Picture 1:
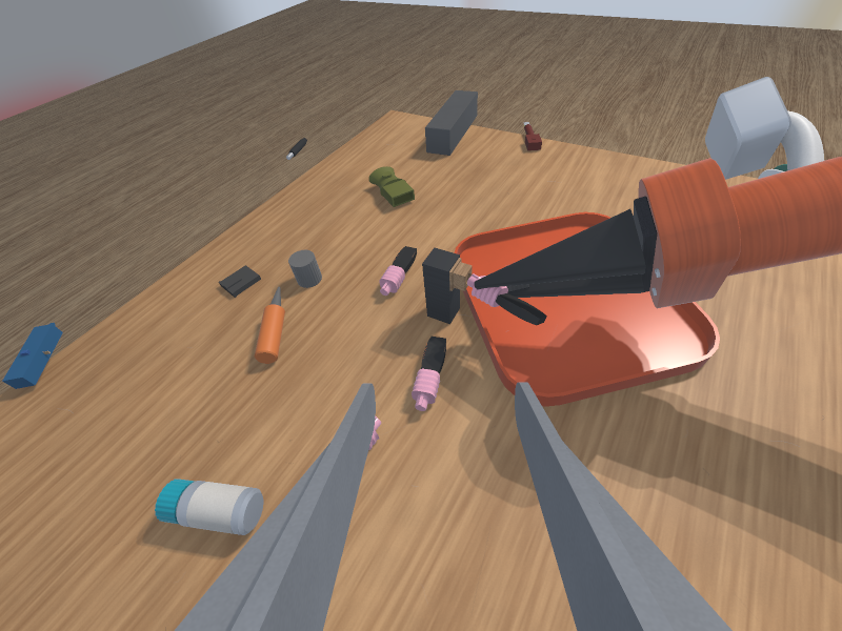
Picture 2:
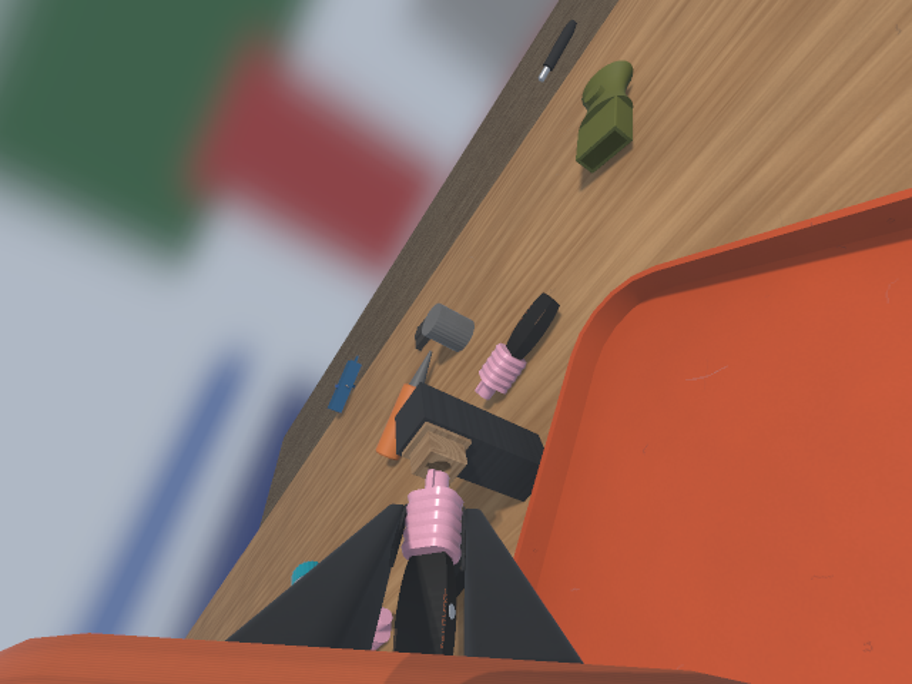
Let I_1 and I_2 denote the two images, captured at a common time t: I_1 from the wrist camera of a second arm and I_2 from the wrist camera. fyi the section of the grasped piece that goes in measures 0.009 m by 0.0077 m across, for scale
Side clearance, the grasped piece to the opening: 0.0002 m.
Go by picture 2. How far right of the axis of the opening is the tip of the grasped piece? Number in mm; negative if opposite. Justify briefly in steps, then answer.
Tip at [437, 476], opening at [439, 469]
Gap along the axis ≈ 2.0 mm
Pushed straight in, it lands at [437, 472]
Its miss has a component of 2.9 px left
Scale that way ≈ 3.01 px/mm
Offset = 2.9 / 3.01 = 1.0 mm
Answer: -1.0
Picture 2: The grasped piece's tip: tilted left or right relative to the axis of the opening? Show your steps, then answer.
Tip at [437, 476]
30 mm back along its center line: [429, 570]
If it were straight, that would be at [448, 557]
The difference has a component of 20.8 px left
At about 3.58 px/mm, that's 20.8 / 3.58 = 5.8 mm
Its tail end leans asin(5.8 / 30) = 11° that way, so its tip points right
Answer: right
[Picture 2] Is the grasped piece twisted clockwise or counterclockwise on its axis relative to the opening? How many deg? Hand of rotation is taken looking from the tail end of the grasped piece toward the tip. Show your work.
Across its tip, its midline runs from [427, 478] to [448, 474]
Matched to the opening, that would run from [431, 481] to [444, 471]
So it's rolled about 32° clockwise
Answer: 32° clockwise
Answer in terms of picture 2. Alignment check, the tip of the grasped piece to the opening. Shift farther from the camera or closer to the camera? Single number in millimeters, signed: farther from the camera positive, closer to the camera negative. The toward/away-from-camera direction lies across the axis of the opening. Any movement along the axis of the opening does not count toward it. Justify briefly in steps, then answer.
Picture 2: tip at [437, 476], opening at [439, 469]
Picture 1: tip at [470, 280], opening at [468, 278]
Let g be the gap along the axis, d the offset away from picture 2's camera, and s the offset to the right in picture 2
s ≈ -1.0 mm
In picture 2 it looks 2.1 mm out along the axis: 0.72 g + 0.69 d = 2.1
In picture 1 it looks 0.9 mm across the axis (down is positive): 1.0 d + 0.09 s = 0.9
Solving: g = 2.0 mm, d = 1.0 mm
Answer: -1.0
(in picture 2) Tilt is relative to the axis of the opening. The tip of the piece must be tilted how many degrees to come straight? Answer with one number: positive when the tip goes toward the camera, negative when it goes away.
-12°
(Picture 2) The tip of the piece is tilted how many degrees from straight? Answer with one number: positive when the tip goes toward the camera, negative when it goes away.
+12°
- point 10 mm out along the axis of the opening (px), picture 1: [481, 282]
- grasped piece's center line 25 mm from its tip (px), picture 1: [499, 296]
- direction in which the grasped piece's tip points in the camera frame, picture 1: [-0.71, -0.48, 0.51]
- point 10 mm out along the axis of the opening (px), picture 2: [443, 492]
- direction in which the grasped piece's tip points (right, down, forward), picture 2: [0.05, -0.69, 0.72]
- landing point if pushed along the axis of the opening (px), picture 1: [467, 279]
